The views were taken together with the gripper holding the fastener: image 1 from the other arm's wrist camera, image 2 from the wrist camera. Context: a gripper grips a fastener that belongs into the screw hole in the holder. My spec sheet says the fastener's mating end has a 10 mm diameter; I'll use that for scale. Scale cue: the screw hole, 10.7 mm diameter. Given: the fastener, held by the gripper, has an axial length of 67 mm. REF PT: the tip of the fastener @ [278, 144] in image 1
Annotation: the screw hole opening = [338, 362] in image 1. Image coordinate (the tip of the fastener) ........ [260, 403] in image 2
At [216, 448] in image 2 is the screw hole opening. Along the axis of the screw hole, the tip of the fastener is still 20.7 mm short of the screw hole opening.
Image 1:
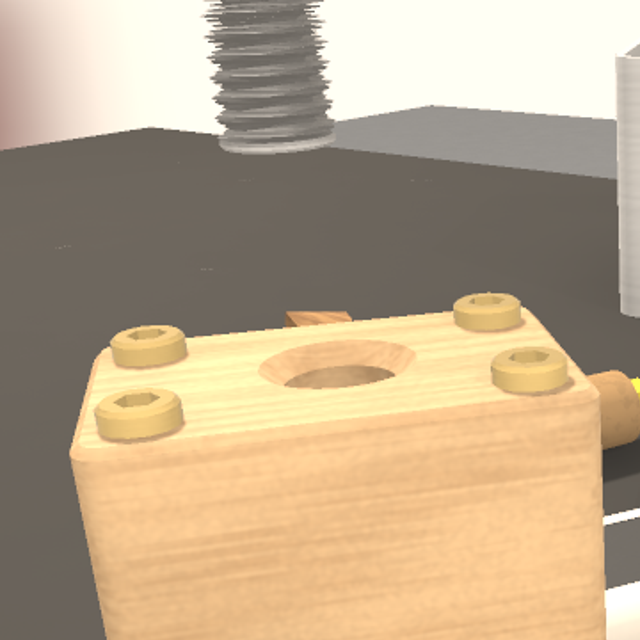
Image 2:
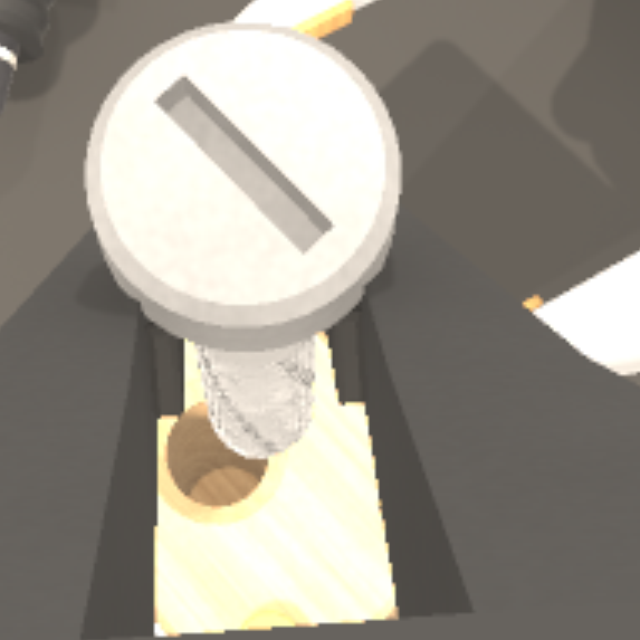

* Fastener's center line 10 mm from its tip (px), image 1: [263, 19]
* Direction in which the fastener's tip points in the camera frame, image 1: [0.03, 0.92, 0.40]
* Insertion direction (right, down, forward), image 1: [0.03, 0.92, 0.39]
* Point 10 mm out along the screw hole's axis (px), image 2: [212, 429]
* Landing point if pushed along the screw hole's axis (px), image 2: [263, 446]
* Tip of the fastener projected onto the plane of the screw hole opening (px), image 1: [306, 378]
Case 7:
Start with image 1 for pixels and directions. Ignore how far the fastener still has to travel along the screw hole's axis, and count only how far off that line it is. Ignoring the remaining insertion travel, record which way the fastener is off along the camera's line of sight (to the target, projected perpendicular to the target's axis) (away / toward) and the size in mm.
Toward, 3.8 mm
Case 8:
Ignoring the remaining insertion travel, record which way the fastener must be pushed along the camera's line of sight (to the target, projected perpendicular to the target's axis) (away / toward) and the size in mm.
Away, 3.8 mm
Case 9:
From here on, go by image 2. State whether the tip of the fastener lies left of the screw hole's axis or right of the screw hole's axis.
Right
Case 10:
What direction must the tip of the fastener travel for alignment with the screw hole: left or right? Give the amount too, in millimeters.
Left, 4.8 mm
